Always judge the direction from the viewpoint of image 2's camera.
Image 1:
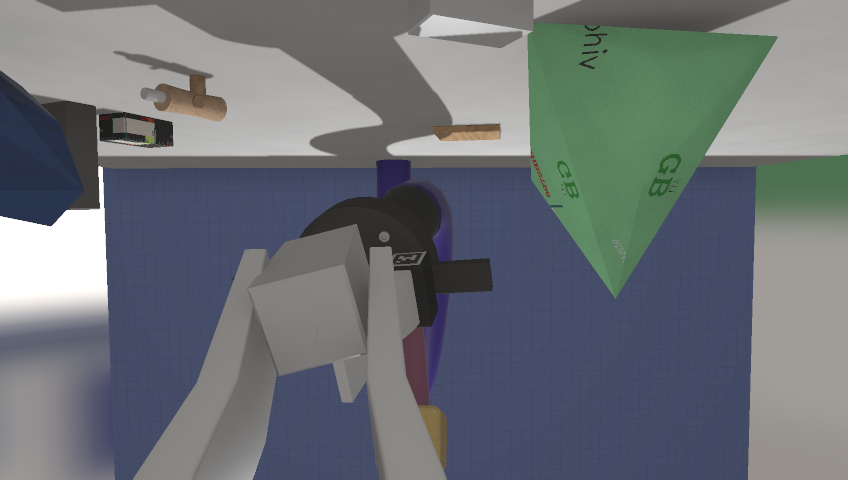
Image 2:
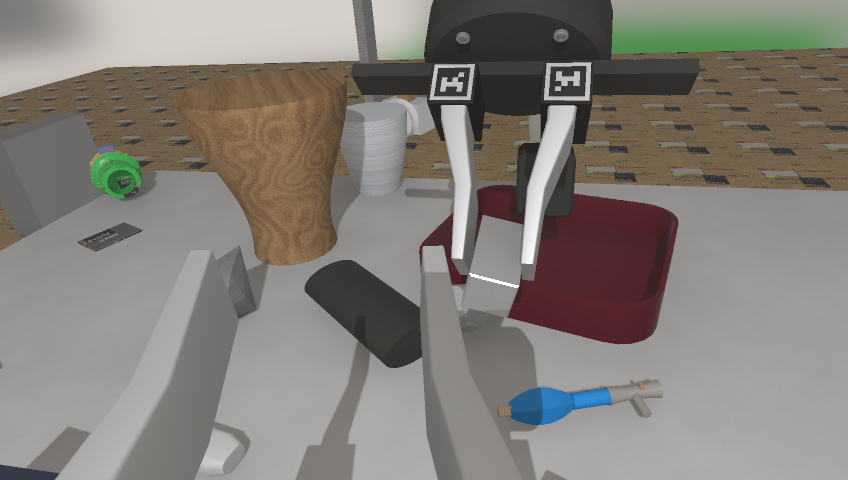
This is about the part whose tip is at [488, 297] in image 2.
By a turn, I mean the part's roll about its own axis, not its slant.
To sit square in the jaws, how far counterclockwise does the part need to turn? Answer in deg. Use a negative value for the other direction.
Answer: +13.6
